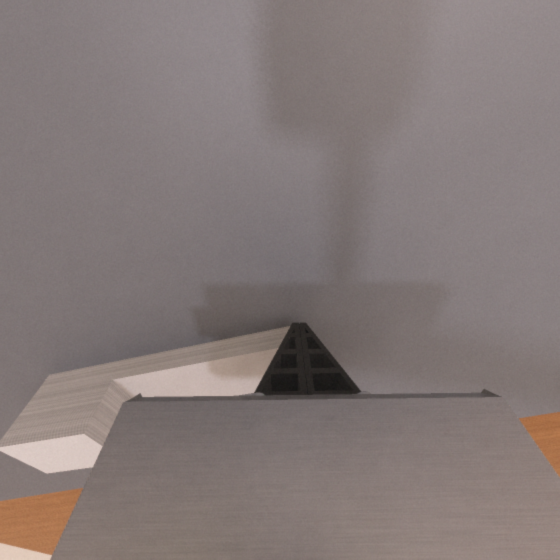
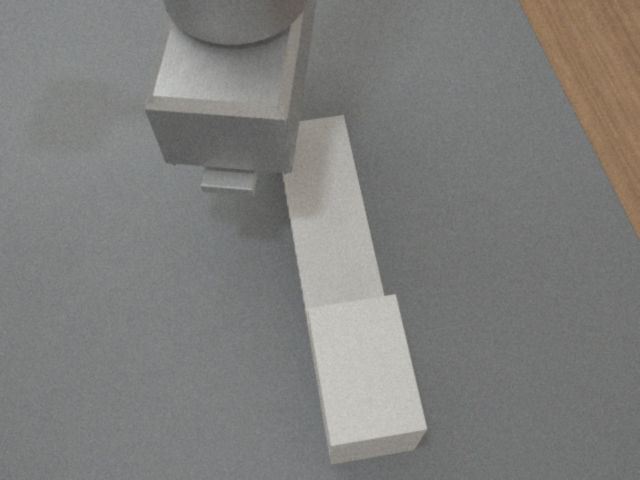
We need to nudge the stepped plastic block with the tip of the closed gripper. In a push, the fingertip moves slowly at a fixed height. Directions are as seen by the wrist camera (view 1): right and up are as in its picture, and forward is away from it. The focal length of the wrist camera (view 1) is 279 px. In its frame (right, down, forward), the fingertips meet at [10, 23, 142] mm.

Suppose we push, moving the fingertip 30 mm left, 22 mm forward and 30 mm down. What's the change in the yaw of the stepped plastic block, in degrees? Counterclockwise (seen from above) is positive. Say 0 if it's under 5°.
-13

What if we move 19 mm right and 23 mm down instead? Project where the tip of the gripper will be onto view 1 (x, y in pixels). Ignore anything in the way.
[336, 370]

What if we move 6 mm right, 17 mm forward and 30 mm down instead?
[306, 372]

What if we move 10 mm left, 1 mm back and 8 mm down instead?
[280, 342]

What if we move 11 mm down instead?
[298, 347]
